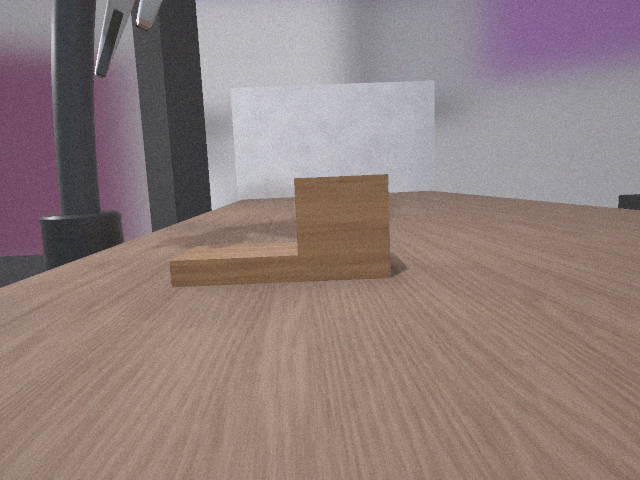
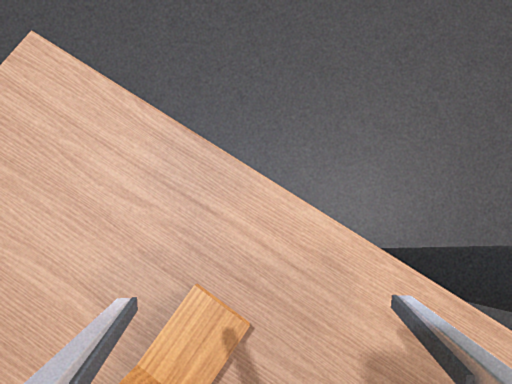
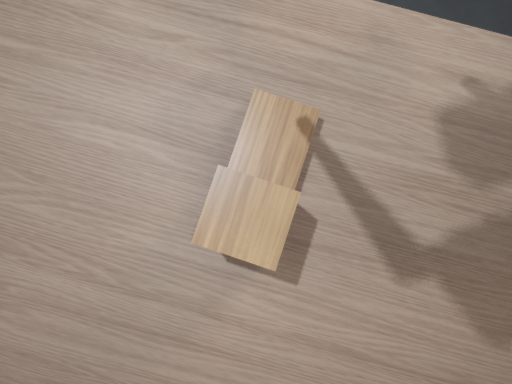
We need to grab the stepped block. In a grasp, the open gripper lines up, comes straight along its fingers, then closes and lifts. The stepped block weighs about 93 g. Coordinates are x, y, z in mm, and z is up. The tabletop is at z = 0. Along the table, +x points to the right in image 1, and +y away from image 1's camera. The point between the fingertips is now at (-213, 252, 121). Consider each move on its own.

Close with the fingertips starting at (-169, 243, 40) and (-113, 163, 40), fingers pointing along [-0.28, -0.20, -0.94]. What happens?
The fingers miss it, and close on air.

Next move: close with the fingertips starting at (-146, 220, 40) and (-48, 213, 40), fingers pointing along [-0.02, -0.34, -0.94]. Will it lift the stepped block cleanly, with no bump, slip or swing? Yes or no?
Yes

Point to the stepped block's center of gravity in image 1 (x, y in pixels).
(314, 234)

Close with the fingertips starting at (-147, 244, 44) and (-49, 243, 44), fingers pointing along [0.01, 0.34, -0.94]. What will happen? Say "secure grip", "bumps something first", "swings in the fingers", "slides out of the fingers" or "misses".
secure grip

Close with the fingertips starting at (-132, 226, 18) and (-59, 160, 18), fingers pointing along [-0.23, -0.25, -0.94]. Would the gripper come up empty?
Yes.

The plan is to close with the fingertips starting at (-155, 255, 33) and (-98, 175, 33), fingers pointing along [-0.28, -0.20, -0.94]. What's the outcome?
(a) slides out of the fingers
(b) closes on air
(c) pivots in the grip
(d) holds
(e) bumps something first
a

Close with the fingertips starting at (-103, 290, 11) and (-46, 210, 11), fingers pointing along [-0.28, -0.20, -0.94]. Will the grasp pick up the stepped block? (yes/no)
no

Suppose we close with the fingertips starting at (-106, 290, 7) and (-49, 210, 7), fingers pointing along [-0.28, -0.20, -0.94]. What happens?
It slips out as the fingers close.

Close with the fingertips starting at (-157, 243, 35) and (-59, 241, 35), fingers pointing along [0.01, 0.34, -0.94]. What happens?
It's held firmly, and lifts cleanly.

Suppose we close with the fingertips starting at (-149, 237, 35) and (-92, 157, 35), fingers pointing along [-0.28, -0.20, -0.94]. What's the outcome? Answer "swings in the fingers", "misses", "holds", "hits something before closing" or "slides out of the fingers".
misses
